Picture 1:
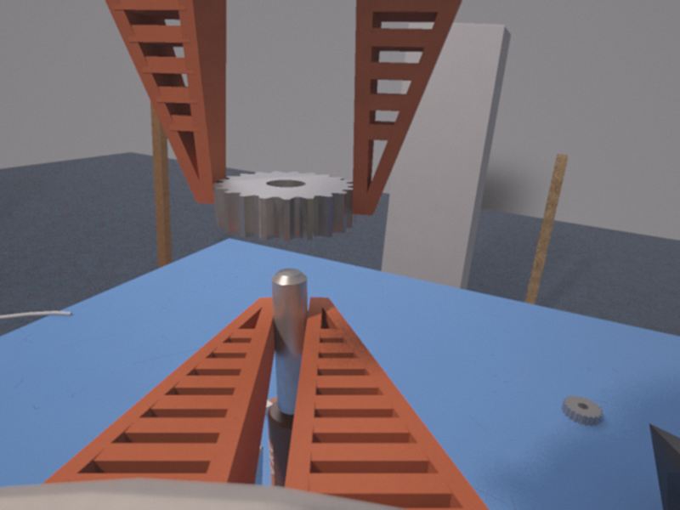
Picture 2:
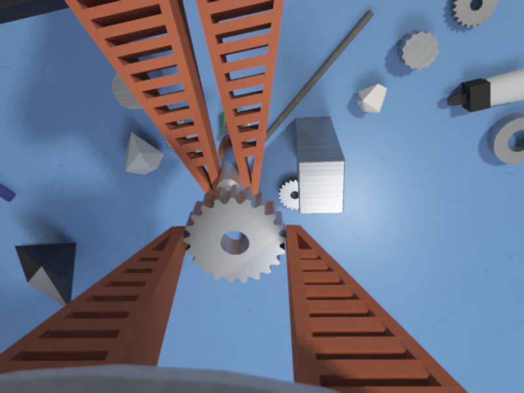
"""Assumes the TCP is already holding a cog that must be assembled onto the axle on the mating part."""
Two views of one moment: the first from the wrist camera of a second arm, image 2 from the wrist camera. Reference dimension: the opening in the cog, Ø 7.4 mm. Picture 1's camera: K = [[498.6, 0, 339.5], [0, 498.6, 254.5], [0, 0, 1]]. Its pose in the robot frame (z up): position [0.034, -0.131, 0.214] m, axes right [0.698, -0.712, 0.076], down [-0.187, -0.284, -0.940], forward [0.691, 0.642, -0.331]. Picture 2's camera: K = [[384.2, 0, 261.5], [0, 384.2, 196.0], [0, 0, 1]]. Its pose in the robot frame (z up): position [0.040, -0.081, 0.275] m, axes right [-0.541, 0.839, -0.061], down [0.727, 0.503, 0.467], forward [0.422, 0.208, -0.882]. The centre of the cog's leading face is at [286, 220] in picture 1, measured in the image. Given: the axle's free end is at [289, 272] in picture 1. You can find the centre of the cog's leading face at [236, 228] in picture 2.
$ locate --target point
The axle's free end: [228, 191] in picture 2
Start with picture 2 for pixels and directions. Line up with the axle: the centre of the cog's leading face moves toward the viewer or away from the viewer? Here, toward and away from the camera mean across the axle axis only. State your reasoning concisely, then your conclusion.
Picture 2: leading end at [236, 228], axle at [228, 191]
Picture 1: leading end at [286, 220], axle at [289, 272]
Let g be the gap along the axis, d the offset away from picture 2's camera, and s the offset to the right in picture 2
s ≈ 3.4 mm
In picture 2 it looks 9.5 mm out along the axis: 0.46 g + 0.89 d - 0.03 s = 9.5
In picture 1 it looks 9.9 mm out along the axis: 0.94 g + 0.32 d + 0.15 s = 9.9
Solving: g = 7.7 mm, d = 6.8 mm
Answer: Toward

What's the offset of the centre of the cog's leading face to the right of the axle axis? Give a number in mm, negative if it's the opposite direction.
+3.4
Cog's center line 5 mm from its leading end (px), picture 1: [286, 194]
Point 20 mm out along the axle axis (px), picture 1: [285, 160]
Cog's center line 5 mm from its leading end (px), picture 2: [235, 238]
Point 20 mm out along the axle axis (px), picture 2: [222, 230]
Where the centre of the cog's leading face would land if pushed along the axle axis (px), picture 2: [237, 213]
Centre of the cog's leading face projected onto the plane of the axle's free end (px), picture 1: [287, 258]

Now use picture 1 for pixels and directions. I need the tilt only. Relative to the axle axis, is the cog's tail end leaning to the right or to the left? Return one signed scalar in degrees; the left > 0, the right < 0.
-2
